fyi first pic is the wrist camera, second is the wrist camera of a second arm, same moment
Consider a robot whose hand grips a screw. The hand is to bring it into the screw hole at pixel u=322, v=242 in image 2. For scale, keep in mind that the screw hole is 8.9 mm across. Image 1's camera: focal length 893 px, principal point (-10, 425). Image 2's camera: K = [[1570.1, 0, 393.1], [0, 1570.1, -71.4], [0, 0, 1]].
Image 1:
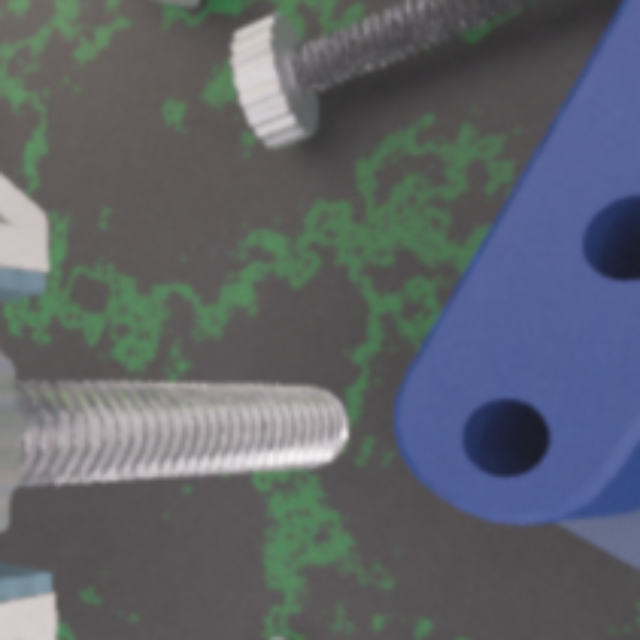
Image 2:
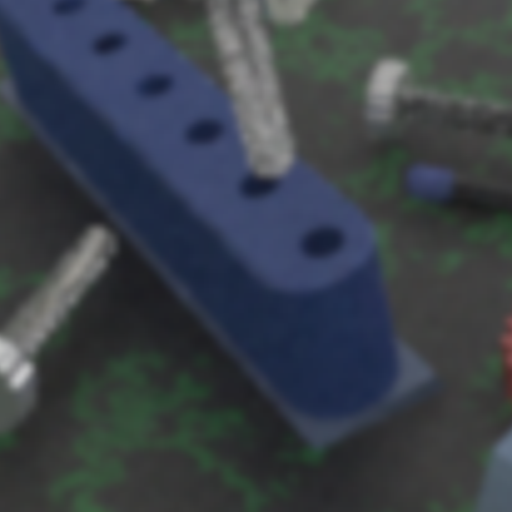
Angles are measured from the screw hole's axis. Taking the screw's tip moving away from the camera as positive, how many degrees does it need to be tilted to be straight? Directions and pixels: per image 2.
-6.0°
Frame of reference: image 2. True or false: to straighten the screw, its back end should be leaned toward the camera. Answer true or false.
false
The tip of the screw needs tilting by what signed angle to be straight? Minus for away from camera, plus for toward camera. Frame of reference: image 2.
+6.0°
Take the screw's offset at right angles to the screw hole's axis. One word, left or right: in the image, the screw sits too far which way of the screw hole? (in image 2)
left
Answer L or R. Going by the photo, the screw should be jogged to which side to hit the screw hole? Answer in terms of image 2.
R
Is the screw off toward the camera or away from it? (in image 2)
toward
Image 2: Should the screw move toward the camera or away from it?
away
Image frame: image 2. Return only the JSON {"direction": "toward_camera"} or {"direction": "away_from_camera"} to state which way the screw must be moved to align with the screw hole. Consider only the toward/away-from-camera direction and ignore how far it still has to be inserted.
{"direction": "away_from_camera"}
